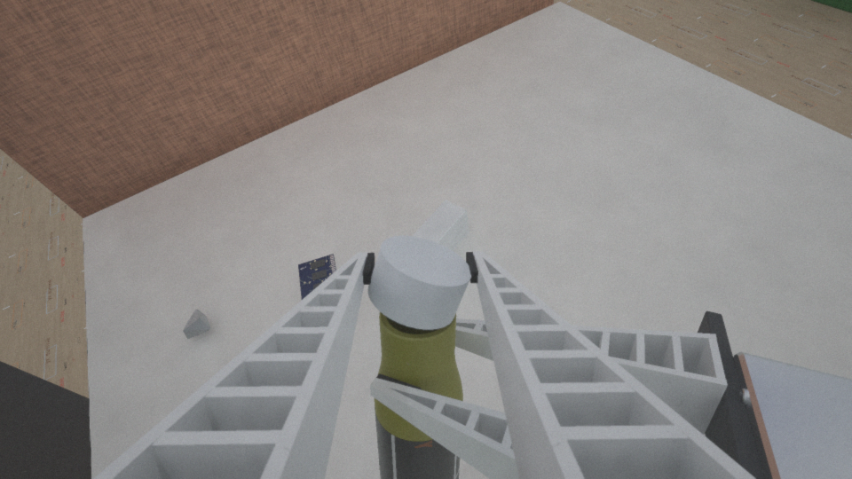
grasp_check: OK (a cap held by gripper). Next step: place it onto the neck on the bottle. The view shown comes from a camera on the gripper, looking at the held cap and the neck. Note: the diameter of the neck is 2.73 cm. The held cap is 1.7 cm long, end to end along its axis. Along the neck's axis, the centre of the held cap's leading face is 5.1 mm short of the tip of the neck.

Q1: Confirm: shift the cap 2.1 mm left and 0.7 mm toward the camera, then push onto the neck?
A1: No. That move goes the wrong way. Tilt the cap's tail end 18.2 deg left and 3.7 deg toward the camera, pivoting on its leading end. Shift the cap 2.1 mm right and 0.7 mm toward the camera. Then slide it straight on.

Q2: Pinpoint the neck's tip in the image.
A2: (417, 313)

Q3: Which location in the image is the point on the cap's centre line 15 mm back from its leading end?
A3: (424, 264)

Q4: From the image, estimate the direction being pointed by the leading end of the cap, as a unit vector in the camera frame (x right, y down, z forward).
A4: [-0.31, 0.87, 0.39]

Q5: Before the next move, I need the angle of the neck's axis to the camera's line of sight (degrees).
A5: 51.6 deg
